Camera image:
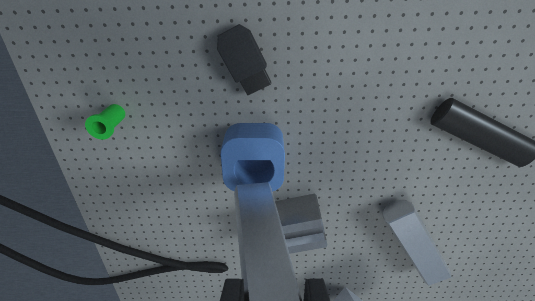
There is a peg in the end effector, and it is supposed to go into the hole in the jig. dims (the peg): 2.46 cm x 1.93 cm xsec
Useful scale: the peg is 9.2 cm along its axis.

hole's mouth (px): (254, 170)
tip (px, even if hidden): (252, 191)
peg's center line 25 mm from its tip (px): (257, 217)
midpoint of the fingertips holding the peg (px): (274, 295)
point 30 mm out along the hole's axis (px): (252, 199)
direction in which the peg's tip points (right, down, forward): [-0.15, -0.48, 0.86]
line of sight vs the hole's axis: 34°
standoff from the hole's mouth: 11 mm
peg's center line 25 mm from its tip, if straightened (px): (251, 218)
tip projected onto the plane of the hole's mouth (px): (253, 181)
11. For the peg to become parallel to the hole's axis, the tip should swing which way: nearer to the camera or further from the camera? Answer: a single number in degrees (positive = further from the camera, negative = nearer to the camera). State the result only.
-1
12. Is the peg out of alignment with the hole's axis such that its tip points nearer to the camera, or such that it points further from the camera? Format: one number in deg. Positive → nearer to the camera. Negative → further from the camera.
-1
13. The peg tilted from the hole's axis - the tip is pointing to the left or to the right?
left
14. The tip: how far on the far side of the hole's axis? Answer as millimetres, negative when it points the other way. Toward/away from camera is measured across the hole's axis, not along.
9
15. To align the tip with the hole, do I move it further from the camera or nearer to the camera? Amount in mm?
9 mm nearer
